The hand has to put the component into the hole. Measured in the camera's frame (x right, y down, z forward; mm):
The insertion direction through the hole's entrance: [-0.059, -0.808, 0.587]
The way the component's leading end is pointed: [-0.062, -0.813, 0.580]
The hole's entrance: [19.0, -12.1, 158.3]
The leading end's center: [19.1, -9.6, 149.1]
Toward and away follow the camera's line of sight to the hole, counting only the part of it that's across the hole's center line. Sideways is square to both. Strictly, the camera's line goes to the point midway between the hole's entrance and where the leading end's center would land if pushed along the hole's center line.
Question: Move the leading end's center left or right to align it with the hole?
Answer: left
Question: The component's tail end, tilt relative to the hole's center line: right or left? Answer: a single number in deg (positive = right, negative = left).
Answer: 0
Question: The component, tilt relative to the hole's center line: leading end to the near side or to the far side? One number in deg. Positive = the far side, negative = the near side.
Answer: -1
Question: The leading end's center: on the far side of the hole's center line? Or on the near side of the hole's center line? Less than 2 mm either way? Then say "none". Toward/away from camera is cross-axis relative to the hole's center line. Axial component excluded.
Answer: near side
